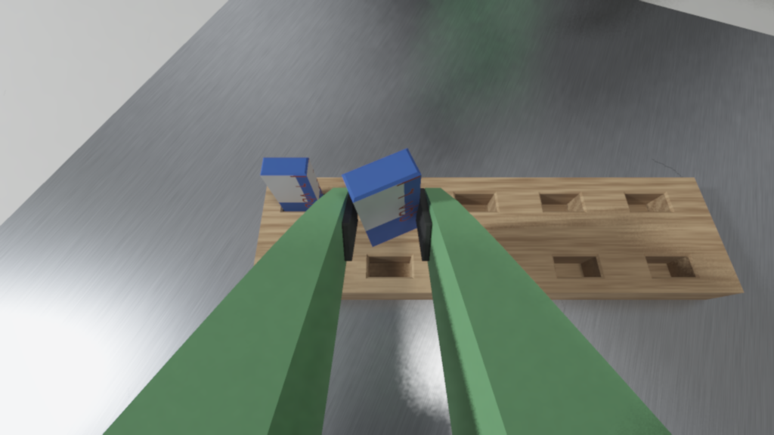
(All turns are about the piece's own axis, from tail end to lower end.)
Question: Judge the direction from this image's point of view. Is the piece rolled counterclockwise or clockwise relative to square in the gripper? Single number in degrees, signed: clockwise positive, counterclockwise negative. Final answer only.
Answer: -23
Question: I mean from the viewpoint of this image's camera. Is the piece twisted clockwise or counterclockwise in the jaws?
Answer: counterclockwise
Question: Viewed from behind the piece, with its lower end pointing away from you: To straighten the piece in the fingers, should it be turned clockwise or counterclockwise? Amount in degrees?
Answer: clockwise, 23°
